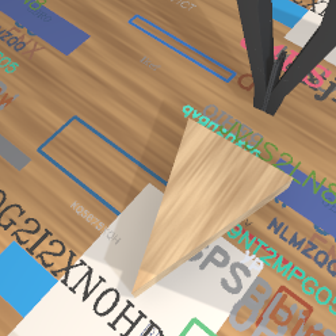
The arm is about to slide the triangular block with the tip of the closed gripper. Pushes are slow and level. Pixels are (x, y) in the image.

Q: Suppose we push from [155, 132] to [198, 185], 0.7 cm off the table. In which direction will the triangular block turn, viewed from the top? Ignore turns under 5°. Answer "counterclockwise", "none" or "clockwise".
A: clockwise
